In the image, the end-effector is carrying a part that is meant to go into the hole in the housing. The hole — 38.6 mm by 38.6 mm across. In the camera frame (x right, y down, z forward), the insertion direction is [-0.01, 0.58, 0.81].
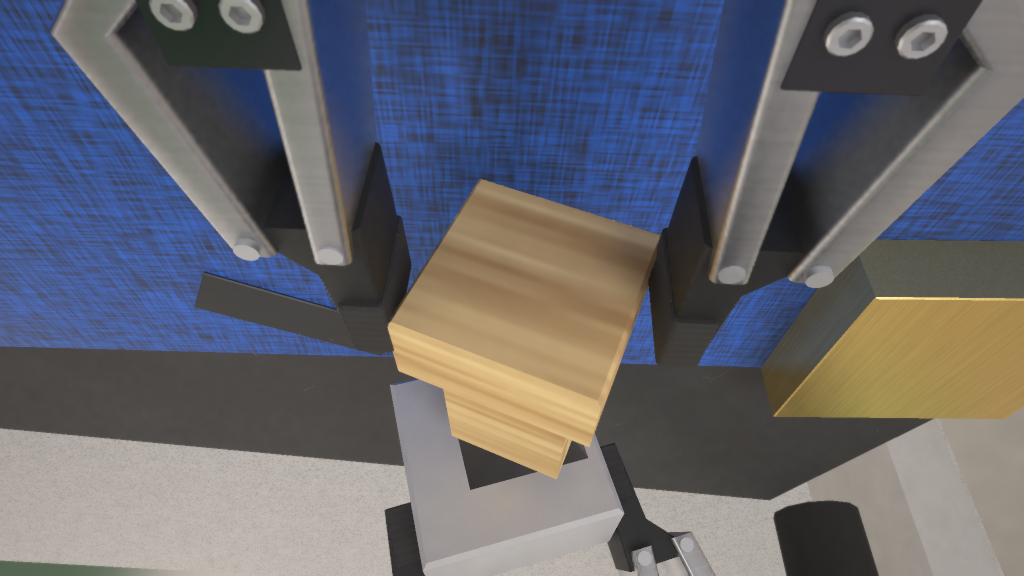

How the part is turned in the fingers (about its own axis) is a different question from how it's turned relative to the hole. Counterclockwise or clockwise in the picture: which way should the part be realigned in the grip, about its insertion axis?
counterclockwise
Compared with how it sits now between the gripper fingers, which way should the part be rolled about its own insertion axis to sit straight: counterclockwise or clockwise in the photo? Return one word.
counterclockwise
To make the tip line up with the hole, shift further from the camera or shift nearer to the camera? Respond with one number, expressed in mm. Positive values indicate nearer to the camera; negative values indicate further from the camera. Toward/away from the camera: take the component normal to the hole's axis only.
-0.4
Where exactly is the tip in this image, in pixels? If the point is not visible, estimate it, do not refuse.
[524, 410]
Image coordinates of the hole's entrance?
[513, 418]
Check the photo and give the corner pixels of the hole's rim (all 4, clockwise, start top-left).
[444, 381], [551, 355], [588, 458], [470, 490]
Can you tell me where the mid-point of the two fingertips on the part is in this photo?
[527, 311]
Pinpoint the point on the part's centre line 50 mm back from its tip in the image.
[529, 327]
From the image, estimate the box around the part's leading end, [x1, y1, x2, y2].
[457, 352, 589, 475]
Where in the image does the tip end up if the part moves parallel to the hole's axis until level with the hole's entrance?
[524, 419]
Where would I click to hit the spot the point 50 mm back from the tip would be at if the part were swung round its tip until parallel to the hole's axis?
[529, 327]
